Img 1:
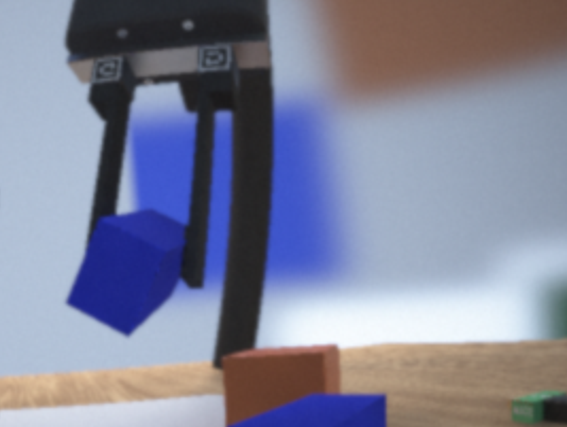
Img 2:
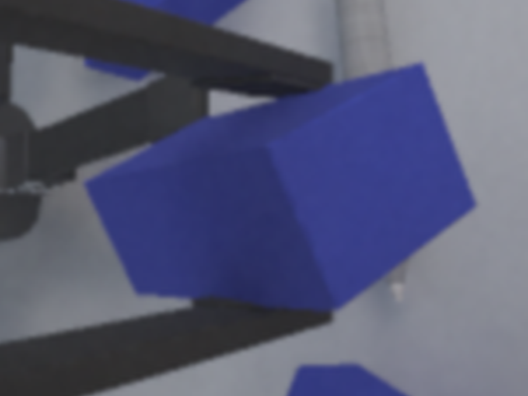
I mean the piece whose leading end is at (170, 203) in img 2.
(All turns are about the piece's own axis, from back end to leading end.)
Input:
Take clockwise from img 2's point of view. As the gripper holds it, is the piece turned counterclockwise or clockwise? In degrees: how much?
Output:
counterclockwise, 26.0 degrees
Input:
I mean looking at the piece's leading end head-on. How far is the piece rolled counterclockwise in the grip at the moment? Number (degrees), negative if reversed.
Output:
-26.0
